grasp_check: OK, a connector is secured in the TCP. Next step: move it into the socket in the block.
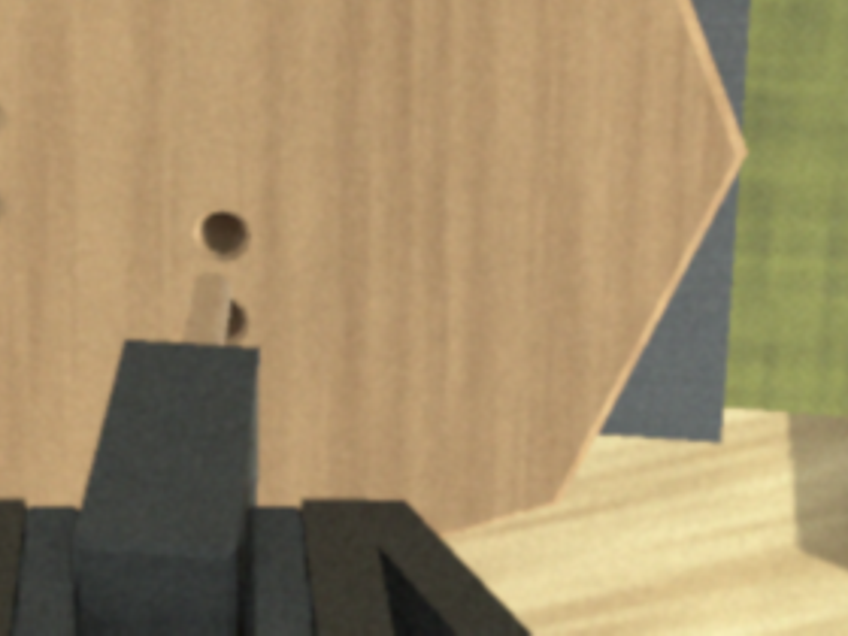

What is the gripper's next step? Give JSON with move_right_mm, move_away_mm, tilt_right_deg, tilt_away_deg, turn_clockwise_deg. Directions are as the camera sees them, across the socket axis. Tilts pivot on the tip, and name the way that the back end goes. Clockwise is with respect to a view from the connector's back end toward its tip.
{"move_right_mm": 0.0, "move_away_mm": 0.1, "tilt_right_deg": 0, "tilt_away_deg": 0, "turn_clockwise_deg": 0}

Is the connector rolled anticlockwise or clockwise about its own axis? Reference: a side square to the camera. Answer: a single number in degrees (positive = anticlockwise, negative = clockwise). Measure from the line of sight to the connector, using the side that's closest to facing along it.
8
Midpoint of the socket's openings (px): (221, 278)
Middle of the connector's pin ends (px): (211, 336)
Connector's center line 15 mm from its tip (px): (180, 518)
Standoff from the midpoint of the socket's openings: 6.2 mm
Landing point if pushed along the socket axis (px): (221, 277)
